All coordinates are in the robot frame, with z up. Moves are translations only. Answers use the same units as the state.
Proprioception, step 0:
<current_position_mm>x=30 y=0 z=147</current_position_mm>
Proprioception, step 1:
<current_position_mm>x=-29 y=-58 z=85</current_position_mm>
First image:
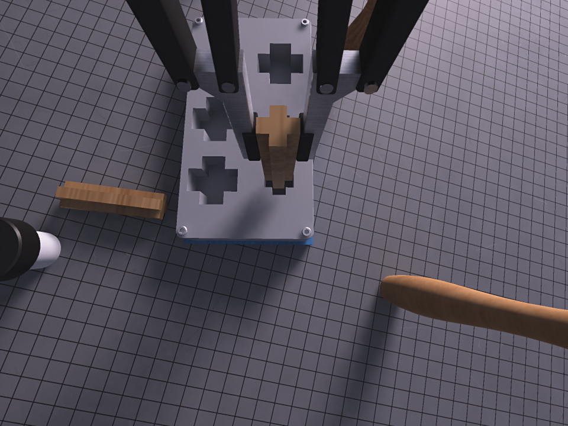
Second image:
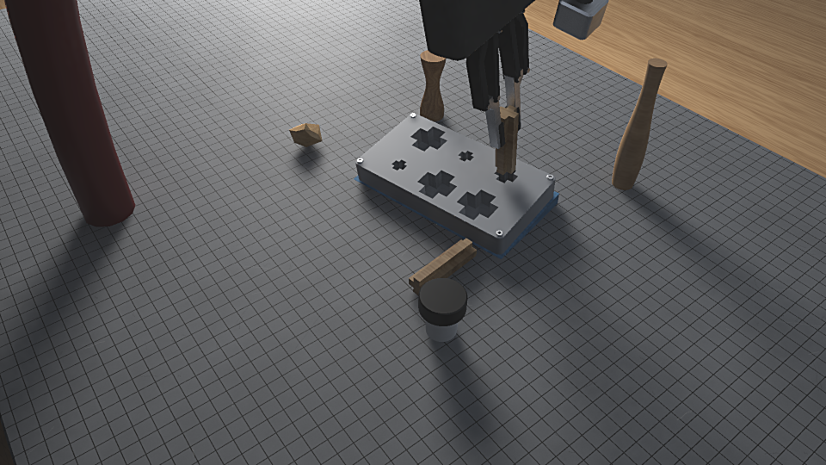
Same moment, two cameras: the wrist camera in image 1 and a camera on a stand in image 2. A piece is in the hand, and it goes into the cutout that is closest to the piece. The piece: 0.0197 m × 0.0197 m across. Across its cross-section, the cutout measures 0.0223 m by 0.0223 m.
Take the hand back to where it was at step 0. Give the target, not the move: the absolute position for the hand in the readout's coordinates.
x=30 y=0 z=147

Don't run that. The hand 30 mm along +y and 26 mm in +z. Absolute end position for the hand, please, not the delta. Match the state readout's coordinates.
x=-29 y=-28 z=111
